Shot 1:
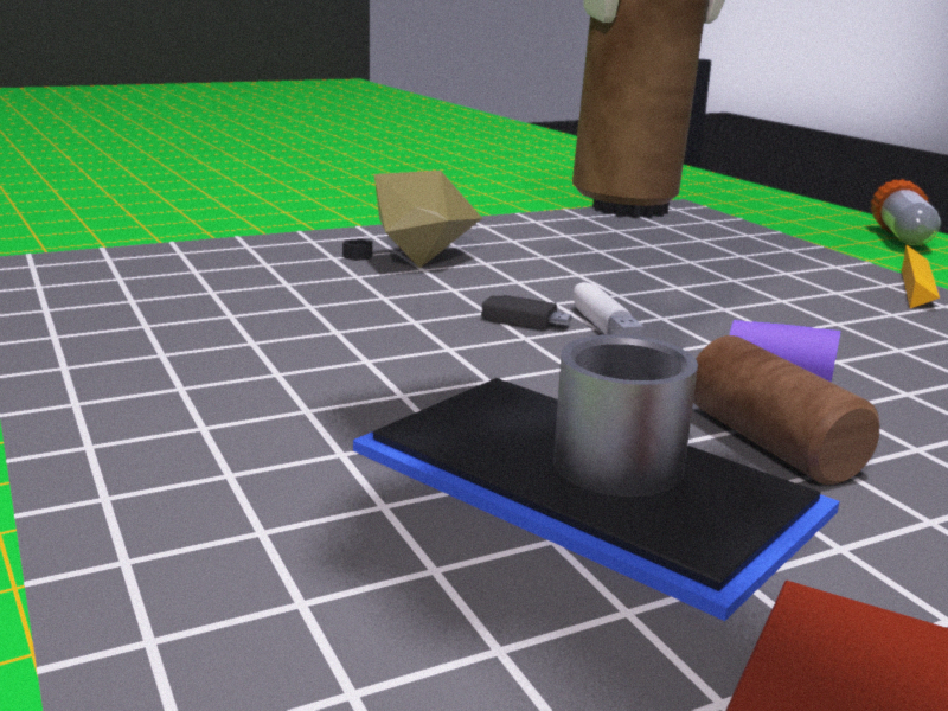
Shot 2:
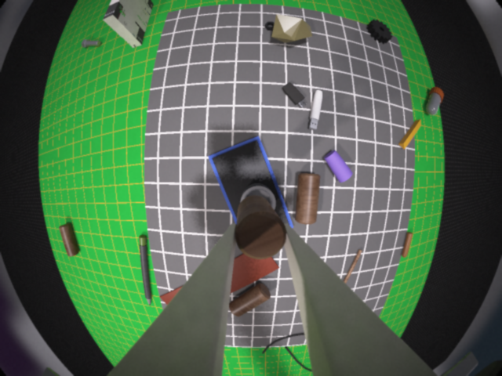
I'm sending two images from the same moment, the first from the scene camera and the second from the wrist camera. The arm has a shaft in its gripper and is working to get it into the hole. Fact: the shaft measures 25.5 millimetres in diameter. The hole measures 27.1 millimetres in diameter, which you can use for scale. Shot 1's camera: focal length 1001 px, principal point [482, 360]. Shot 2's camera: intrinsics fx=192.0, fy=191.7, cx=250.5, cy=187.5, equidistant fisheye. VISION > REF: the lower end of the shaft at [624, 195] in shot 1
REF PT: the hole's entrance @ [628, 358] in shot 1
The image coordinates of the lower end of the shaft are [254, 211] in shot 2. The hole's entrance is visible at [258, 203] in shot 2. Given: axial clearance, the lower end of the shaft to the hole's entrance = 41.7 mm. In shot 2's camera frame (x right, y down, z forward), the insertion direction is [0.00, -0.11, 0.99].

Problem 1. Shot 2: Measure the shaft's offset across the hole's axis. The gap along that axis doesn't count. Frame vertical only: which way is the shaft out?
Toward the top
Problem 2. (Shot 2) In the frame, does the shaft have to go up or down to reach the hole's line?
It has to go down in the frame.
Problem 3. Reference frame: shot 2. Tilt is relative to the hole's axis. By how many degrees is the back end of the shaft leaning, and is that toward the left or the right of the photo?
3°, toward the right.
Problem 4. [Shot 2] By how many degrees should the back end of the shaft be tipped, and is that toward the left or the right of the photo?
3°, toward the left.
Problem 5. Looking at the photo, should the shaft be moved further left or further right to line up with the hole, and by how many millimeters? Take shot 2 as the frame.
Further right, 4 mm
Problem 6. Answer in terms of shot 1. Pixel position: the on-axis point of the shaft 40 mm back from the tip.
[646, 19]
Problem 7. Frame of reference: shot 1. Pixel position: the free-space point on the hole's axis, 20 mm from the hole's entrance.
[636, 282]
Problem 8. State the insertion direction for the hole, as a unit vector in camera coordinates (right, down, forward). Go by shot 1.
[-0.04, 0.93, 0.37]
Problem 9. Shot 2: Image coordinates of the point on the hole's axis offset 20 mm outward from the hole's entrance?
[259, 208]
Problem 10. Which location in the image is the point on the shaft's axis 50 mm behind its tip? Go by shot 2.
[260, 233]
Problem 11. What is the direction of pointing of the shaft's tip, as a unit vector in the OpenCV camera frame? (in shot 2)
[-0.05, -0.11, 0.99]
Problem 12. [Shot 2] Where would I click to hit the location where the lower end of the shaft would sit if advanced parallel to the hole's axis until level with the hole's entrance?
[253, 201]
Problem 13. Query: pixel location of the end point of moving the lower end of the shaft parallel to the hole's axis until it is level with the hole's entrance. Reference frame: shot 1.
[609, 357]
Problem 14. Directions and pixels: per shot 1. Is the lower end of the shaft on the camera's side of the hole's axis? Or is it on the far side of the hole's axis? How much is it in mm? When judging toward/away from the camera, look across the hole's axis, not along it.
Camera's side, 1 mm
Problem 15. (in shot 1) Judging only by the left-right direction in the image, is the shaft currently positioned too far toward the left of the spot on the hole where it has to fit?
Yes
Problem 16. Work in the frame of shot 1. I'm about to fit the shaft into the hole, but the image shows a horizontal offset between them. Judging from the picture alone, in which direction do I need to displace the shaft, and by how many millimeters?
Right, 5 mm.
